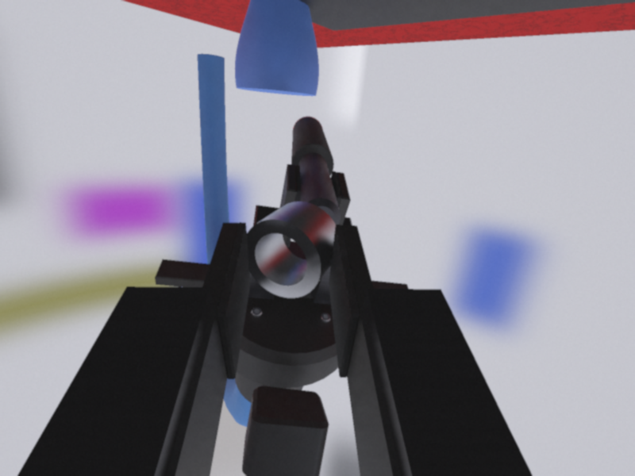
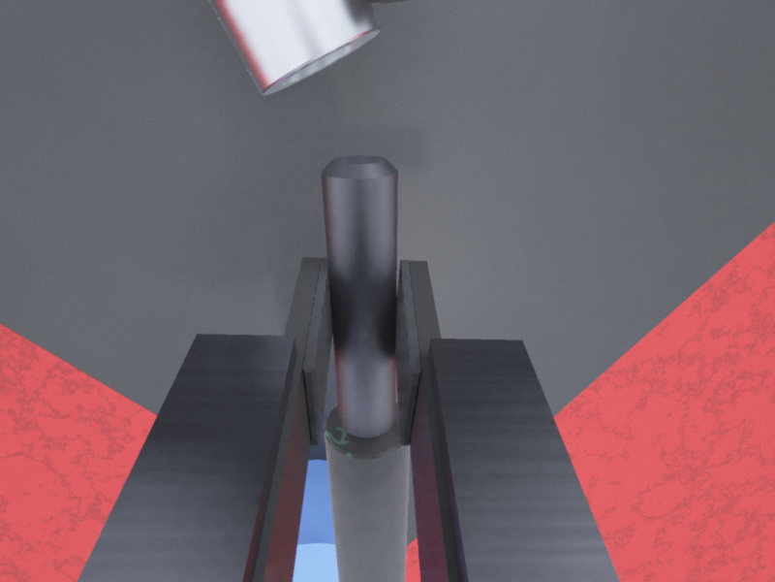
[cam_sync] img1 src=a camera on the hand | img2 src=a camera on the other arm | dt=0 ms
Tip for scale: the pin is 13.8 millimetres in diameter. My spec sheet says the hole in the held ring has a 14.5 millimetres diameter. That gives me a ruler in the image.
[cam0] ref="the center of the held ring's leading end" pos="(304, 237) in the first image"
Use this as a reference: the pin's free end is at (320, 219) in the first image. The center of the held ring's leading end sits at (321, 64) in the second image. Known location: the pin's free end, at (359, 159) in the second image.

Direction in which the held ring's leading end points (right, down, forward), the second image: [0.43, 0.79, 0.43]
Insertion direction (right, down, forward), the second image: [0.00, 0.89, 0.45]
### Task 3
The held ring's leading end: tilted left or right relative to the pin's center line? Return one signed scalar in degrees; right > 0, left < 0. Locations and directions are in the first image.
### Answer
25
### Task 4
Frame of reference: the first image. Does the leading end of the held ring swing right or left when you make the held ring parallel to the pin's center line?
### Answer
Left
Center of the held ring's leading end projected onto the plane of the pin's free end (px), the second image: (327, 159)
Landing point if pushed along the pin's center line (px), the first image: (303, 215)
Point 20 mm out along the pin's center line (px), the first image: (324, 250)
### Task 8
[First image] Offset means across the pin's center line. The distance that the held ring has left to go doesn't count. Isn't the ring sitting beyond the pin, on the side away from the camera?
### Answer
No
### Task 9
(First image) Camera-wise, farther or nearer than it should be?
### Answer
Nearer
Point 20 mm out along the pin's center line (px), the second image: (355, 25)
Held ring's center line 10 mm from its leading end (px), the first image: (289, 251)
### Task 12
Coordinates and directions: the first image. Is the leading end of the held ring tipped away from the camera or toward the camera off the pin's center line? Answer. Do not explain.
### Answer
Away
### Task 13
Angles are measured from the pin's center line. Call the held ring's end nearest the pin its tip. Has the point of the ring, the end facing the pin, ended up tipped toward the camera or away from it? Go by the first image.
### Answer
Away from it
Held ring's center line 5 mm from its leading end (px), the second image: (305, 30)
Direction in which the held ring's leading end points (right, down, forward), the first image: [0.37, -0.38, 0.85]
